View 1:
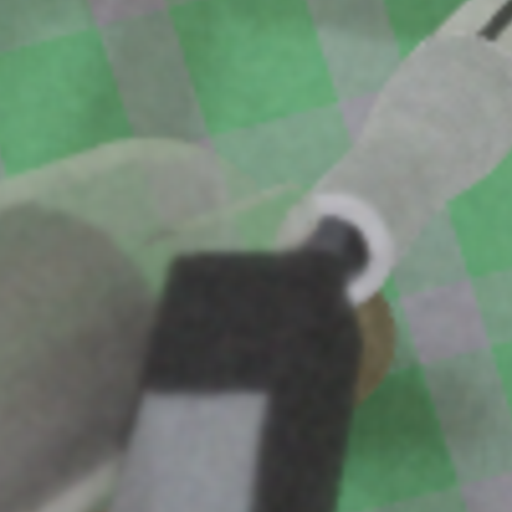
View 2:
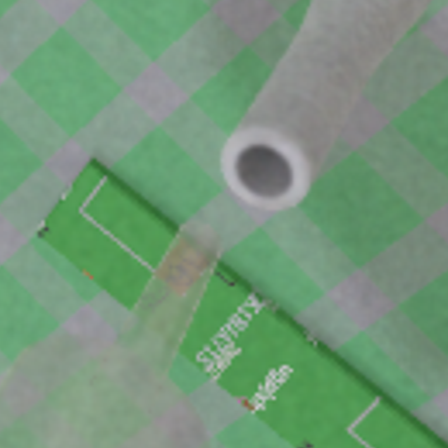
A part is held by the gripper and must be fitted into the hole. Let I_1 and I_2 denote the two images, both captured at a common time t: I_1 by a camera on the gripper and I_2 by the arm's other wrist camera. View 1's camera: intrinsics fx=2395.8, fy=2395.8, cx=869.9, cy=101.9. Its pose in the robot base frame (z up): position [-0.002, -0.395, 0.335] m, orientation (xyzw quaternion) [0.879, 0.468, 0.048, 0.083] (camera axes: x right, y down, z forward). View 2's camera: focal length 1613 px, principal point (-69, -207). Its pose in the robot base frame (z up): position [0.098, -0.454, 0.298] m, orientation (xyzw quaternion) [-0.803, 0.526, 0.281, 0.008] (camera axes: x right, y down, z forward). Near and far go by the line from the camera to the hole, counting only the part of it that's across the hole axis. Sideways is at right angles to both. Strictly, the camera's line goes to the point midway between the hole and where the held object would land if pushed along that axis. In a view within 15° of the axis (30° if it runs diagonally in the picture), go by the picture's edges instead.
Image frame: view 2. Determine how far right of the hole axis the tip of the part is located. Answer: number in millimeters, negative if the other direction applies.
-1.6

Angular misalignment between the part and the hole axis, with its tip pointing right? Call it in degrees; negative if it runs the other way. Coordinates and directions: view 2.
-3

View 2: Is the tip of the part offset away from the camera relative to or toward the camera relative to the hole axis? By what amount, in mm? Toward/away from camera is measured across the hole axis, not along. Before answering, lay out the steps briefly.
View 2: tip at (201, 239), hole at (264, 171)
View 1: tip at (290, 212), hole at (331, 253)
Let g be the gap along the axis, d the offset away from view 2's camera, and s the offset to the right in view 2
s ≈ -1.6 mm
In view 2 it looks 8.1 mm out along the axis: 0.56 g + 0.83 d + 0.01 s = 8.1
In view 1 it looks -3.9 mm across the axis (right is positive): -0.95 d - 0.32 s = -3.9
Solving: g = 7.6 mm, d = 4.6 mm
Answer: 4.6 mm away

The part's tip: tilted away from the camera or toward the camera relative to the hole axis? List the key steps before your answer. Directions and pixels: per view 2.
If it were straight, the part would be seen about 37° from end-on
It's seen about 43° from end-on
Its tail end leans 43 - 37 = 6° away from the camera, so its tip points toward the camera
Answer: Toward

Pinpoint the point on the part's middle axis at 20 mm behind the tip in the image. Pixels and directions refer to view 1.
(178, 271)

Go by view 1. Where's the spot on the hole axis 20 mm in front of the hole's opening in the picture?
(263, 333)

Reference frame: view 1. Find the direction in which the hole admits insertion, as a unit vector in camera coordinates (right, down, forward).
[-0.01, -0.19, 0.98]

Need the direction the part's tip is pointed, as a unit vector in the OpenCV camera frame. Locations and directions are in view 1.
[0.09, -0.13, 0.99]

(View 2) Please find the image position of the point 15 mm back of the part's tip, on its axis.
(143, 352)

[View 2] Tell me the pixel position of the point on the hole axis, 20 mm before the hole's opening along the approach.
(193, 289)

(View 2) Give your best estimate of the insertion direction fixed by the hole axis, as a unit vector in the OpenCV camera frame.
[0.46, -0.28, 0.84]

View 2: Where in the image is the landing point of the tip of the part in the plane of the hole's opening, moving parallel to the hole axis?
(227, 197)

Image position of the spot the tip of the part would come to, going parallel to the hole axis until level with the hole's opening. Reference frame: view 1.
(315, 187)
